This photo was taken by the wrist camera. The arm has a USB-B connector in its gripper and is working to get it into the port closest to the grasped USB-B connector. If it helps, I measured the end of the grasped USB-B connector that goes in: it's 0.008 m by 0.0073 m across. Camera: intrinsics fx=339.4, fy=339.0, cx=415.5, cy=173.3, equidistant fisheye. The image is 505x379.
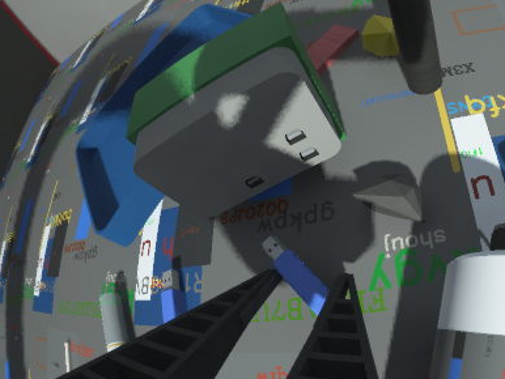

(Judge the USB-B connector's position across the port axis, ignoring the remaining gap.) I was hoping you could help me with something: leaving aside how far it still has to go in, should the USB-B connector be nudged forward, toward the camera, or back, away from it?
forward

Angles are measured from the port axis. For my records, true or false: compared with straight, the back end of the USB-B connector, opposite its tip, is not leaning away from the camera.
True

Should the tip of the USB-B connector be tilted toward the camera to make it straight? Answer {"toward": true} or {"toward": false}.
{"toward": true}

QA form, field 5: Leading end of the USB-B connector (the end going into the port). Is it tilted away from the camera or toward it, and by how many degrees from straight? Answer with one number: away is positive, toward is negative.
10°

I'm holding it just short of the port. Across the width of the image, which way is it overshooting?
To the right.

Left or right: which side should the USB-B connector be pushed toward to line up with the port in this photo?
left

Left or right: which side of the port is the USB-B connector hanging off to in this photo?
right

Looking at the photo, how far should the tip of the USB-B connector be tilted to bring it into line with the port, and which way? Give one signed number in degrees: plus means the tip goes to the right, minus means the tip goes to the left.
23°
